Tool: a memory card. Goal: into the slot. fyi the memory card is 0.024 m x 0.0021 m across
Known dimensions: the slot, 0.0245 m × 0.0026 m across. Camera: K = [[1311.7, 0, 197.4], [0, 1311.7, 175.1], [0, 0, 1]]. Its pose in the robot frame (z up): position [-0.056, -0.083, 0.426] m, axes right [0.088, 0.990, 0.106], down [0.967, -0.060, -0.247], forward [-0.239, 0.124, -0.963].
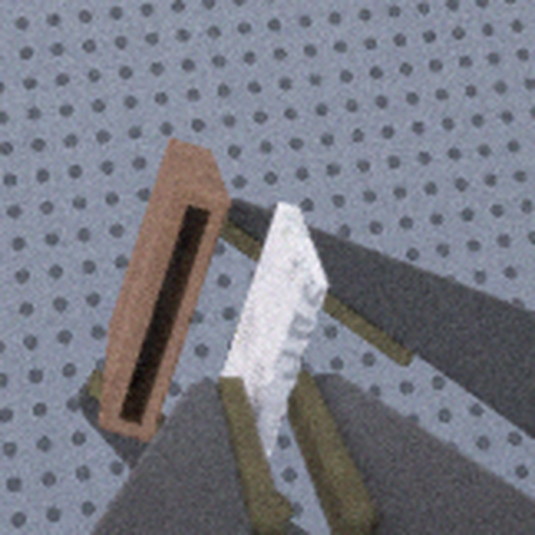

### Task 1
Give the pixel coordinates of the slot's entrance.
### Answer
[164, 316]
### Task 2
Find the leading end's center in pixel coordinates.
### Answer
[252, 312]
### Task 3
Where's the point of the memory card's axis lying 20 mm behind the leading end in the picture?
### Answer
[261, 373]
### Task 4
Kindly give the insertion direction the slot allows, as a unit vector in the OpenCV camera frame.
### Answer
[-0.04, -0.15, 0.99]
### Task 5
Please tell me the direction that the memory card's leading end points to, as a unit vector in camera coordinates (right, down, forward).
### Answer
[0.00, -0.17, 0.99]
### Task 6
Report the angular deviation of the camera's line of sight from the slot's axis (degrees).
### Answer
15°
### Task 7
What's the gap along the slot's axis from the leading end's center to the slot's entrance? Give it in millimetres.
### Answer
Can't tell exactly from nearly end-on: probably 0 to 6 mm. A side view would settle it.
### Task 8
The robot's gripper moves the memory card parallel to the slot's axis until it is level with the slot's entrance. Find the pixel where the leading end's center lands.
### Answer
[250, 305]
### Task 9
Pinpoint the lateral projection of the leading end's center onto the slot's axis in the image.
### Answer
[164, 323]
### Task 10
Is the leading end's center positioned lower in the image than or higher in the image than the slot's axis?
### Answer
Higher
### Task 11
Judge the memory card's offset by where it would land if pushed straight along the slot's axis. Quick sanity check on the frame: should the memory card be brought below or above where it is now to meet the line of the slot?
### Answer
Below
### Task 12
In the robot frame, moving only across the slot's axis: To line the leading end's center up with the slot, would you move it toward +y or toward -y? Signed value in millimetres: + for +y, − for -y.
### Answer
-9
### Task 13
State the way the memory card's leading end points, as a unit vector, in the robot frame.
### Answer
[-0.40, 0.13, -0.91]
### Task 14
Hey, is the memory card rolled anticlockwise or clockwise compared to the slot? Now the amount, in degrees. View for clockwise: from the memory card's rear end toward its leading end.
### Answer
Anticlockwise, 1°
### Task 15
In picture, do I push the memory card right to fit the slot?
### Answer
No
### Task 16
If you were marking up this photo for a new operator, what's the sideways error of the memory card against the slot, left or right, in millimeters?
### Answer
Right, 9 mm
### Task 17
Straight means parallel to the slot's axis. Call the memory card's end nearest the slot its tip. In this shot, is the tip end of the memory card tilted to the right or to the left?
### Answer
It's tilted to the right.
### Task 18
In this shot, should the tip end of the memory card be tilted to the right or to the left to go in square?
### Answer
It should be tilted to the left.
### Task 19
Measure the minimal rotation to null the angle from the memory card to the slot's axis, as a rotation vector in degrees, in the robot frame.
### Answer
[-2, -1, 1]
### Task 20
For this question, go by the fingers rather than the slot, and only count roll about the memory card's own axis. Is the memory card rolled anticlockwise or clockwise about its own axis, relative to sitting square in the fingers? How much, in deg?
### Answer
Clockwise, 20°
